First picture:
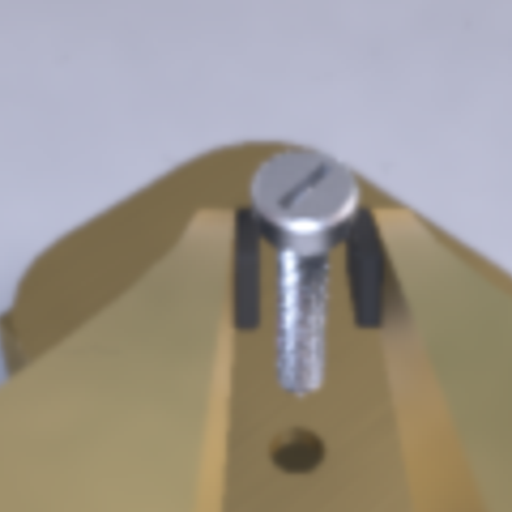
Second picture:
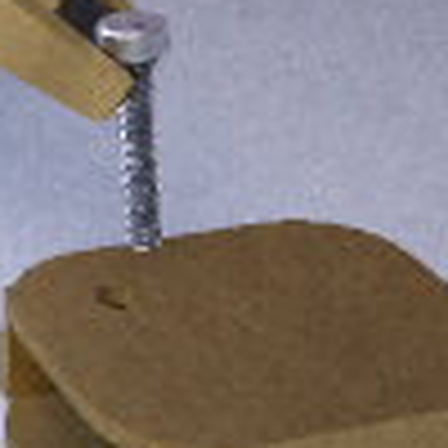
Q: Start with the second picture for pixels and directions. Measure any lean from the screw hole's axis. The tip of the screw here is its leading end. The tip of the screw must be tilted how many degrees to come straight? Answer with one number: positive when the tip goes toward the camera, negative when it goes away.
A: -2°
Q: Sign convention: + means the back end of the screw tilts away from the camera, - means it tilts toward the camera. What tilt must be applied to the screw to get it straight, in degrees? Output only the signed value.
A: -2
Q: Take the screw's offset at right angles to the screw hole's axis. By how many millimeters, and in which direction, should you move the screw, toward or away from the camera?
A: 1 mm away from the camera
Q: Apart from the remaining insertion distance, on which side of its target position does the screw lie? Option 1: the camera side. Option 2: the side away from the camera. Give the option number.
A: 1
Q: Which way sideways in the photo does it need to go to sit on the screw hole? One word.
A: left
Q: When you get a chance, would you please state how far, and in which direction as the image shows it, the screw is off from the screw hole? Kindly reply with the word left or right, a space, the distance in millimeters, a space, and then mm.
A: right 3 mm
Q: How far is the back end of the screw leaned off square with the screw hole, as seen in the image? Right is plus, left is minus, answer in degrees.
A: -6°
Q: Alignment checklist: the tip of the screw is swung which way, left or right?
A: right
